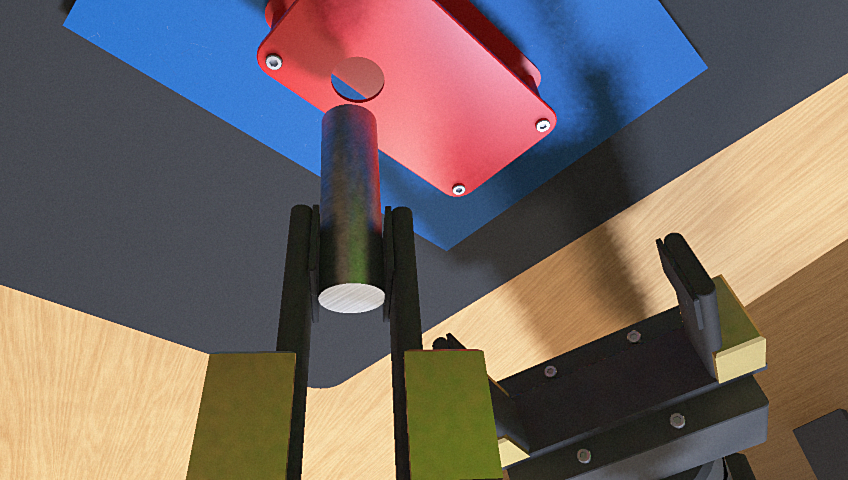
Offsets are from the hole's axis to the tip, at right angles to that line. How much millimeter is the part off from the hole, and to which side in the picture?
2.5 mm to the left
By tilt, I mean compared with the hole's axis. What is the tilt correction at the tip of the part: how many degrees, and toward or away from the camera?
9° away from the camera
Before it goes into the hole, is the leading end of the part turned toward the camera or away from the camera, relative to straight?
toward
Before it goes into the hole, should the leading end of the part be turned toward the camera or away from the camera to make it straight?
away
